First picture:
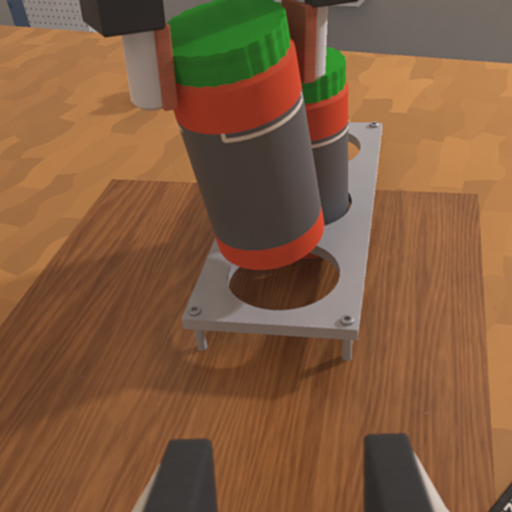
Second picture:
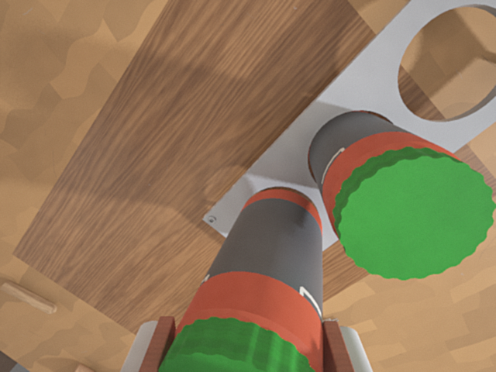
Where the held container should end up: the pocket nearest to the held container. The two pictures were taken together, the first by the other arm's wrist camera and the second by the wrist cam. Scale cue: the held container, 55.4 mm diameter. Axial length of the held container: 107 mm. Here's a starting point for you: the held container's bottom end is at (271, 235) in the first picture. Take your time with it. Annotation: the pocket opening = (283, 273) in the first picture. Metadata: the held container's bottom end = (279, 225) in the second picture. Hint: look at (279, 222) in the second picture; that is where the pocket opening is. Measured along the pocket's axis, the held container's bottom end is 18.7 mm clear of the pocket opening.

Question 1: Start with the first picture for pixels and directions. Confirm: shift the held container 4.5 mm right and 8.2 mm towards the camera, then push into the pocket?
No. Tilt the held container's back end 7° right and 5° away from the camera, pivoting on its leading end. Then make that move, and push it straight in.
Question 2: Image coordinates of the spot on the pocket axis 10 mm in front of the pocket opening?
(282, 257)
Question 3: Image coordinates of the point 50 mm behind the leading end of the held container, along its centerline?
(250, 151)
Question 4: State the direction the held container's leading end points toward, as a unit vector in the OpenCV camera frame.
[0.18, 0.66, 0.73]
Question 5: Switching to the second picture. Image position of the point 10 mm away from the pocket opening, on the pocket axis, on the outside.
(279, 229)
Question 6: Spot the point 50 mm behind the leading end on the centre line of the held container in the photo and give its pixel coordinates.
(265, 278)
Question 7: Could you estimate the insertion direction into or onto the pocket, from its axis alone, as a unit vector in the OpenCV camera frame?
[0.11, -0.40, 0.91]
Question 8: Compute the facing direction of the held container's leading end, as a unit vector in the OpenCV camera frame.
[0.25, -0.41, 0.88]
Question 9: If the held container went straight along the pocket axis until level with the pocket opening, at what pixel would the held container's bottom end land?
(279, 211)
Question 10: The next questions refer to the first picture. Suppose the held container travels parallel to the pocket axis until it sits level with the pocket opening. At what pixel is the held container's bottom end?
(274, 264)
